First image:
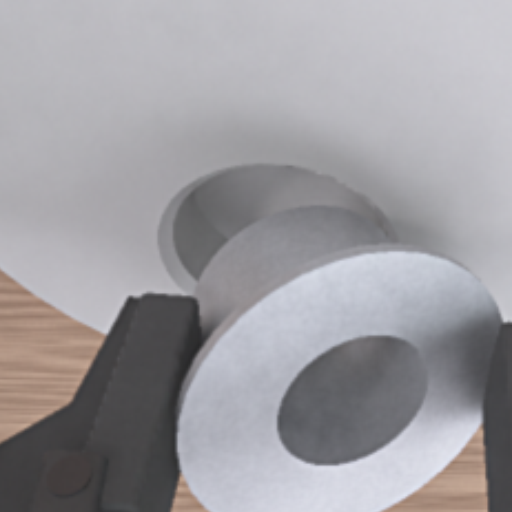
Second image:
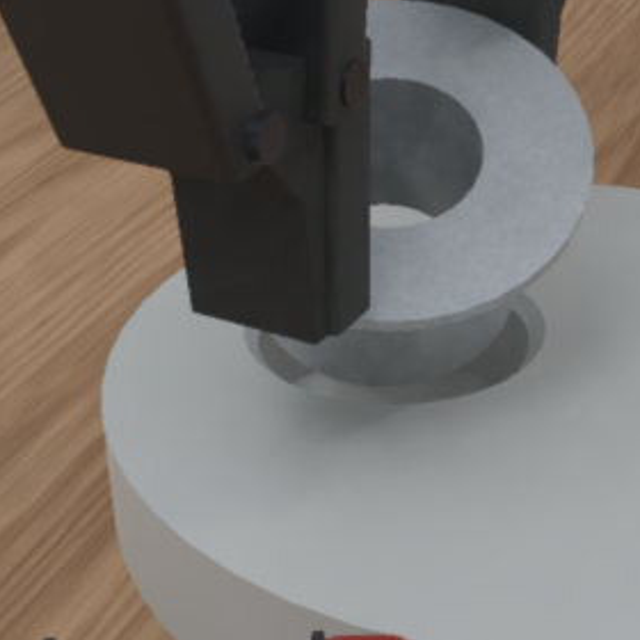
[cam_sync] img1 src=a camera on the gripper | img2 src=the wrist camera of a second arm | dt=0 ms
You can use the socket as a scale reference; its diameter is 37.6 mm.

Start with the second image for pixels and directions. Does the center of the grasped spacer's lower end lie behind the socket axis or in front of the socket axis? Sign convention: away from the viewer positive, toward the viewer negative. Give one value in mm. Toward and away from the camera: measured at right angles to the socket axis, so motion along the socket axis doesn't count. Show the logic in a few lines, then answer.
The second image: leading end at (383, 272), socket at (393, 324)
The first image: leading end at (300, 301), socket at (280, 256)
Let g be the gap along the axis, d the offset away from the second image's camera, and s the offset to the right in the second image
s ≈ -1.4 mm
In the second image it looks 6.8 mm out along the axis: 0.87 g + 0.48 d = 6.8
In the first image it looks 4.4 mm across the axis (right is positive): -0.82 d - 0.57 s = 4.4
Solving: g = 10.2 mm, d = -4.4 mm
Final answer: -4.4
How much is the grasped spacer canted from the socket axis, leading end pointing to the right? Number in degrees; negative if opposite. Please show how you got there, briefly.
Leading end at (383, 272)
20 mm back along its center line: (387, 175)
If it were straight, that would be at (384, 127)
The difference has a component of 3.7 px to the right
At about 8.25 px/mm, that's 3.7 / 8.25 = 0.4 mm
Its back end leans asin(0.4 / 20) = 1° that way, so its leading end points to the left
Final answer: -1
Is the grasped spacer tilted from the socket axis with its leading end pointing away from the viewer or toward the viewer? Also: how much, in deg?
Away, 28 deg
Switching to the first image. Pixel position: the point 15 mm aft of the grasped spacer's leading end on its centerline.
(331, 358)
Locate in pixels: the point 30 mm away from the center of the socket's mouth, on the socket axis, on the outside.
(250, 409)
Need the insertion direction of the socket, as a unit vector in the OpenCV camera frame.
[0.02, -0.64, 0.77]
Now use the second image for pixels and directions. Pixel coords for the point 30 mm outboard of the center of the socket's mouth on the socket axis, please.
(395, 115)
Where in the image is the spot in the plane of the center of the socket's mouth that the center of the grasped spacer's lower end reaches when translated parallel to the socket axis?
(382, 340)
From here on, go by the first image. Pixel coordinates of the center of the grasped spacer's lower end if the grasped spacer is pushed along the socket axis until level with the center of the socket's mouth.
(307, 255)
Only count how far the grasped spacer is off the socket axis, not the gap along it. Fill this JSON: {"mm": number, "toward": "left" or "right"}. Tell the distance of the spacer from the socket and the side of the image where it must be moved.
{"mm": 4.5, "toward": "left"}
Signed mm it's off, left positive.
-4.5 mm
